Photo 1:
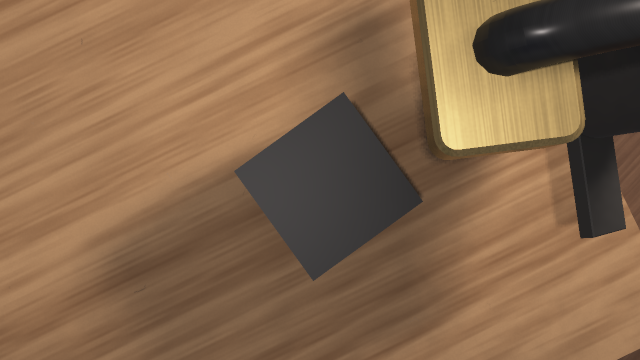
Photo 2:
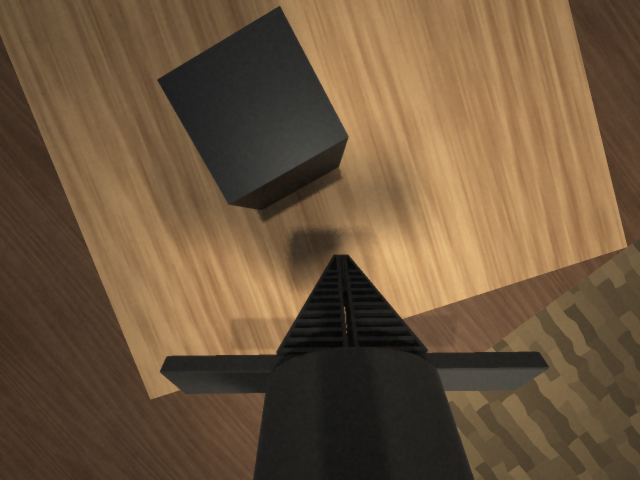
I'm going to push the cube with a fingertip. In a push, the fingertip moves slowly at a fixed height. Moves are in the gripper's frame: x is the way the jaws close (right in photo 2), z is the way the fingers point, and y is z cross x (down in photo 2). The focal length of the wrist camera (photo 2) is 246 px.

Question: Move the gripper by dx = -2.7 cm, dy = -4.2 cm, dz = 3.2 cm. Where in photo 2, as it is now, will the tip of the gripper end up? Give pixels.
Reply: [288, 166]

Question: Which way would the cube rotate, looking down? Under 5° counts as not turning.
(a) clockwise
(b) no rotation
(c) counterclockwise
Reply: b

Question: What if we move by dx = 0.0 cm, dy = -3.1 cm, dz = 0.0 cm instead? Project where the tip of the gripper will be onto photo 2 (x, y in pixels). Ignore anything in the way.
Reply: [342, 218]
